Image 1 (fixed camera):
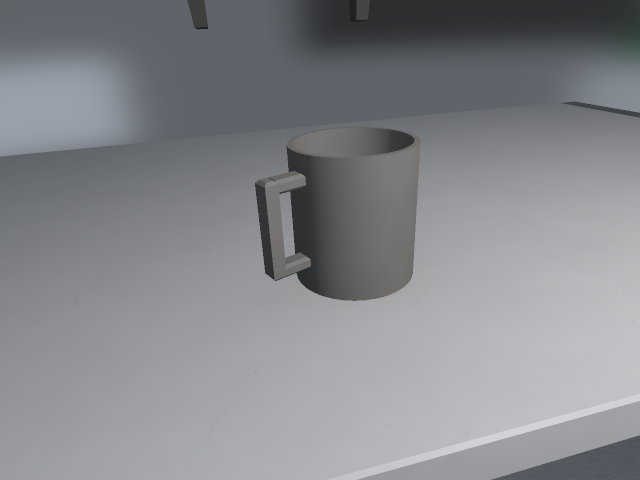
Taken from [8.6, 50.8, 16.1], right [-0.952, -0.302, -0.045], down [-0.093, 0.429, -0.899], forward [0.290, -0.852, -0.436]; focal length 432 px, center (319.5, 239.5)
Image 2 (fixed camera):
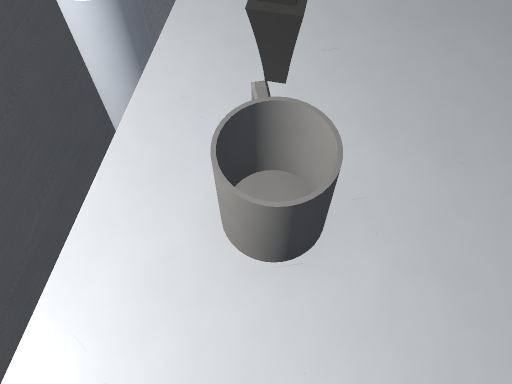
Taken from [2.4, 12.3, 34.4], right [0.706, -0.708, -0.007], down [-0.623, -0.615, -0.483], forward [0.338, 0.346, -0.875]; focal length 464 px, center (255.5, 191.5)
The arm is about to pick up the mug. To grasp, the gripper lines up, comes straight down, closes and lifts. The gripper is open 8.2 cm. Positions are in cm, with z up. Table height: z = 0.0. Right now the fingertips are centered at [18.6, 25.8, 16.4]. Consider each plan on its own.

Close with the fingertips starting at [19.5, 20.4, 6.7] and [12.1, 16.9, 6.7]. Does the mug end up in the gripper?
No

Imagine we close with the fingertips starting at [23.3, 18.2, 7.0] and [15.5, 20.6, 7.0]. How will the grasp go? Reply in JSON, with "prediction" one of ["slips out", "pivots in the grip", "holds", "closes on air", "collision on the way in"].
{"prediction": "holds"}

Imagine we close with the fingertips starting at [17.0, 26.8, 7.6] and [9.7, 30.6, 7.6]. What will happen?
A finger hits the mug on the way in.

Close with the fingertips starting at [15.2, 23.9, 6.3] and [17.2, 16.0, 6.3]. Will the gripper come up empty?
No.

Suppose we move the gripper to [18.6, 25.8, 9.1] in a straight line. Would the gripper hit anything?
No

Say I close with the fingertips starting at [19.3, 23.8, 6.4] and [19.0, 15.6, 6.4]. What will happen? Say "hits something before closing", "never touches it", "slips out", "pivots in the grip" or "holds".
hits something before closing

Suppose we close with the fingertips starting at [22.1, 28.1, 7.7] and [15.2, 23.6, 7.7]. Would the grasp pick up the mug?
Yes

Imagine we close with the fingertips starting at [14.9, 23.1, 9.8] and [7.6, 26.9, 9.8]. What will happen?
The fingers miss it, and close on air.

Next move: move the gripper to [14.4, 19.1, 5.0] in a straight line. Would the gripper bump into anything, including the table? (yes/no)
yes

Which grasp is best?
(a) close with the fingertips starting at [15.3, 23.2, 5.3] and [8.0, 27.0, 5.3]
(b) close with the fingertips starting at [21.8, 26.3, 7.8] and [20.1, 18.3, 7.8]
(a)

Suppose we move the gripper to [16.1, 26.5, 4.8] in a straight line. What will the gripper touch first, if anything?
The mug

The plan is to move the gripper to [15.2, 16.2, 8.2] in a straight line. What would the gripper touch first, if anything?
Nothing

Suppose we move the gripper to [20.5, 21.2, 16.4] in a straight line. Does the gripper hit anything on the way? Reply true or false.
false
